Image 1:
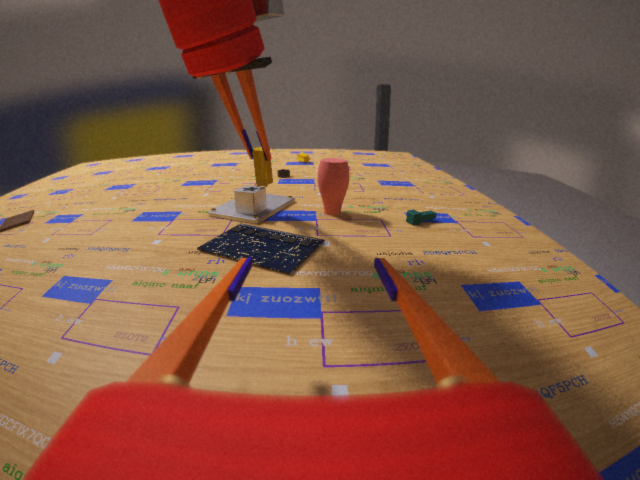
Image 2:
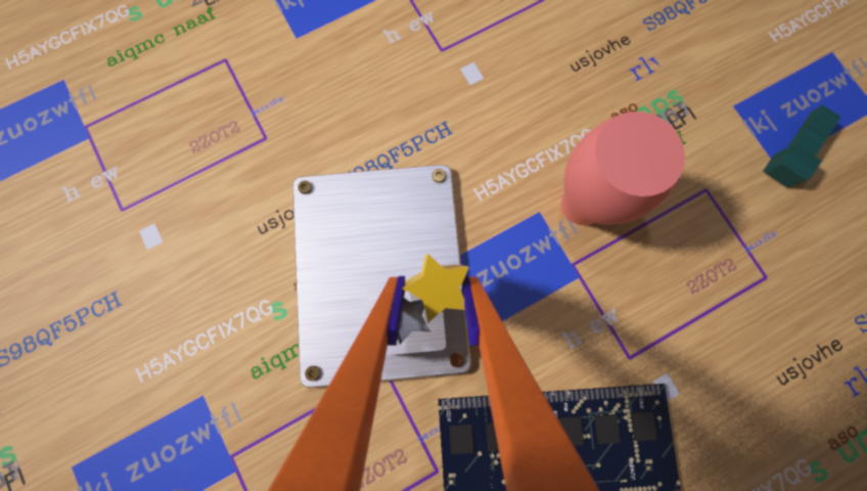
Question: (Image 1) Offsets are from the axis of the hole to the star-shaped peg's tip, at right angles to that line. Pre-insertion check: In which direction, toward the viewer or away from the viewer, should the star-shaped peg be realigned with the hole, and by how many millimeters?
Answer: Toward the viewer, 4 mm

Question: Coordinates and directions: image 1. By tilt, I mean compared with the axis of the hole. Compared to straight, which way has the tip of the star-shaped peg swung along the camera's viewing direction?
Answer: Away from the camera

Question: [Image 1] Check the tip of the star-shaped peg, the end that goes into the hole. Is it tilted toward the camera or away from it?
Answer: Away from it

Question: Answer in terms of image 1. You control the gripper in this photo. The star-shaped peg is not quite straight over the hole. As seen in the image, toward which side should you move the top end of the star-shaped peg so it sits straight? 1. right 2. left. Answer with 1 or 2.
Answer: 1

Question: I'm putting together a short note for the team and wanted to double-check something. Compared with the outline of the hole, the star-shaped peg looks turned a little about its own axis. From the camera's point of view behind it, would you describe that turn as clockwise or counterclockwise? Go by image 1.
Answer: Clockwise

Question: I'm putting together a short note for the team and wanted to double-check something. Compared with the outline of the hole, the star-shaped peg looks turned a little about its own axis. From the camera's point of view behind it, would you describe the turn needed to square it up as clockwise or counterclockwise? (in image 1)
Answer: Counterclockwise

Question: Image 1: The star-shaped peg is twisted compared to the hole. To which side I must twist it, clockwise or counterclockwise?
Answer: Counterclockwise

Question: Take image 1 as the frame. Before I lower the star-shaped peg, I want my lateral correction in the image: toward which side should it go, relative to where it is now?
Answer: The left.
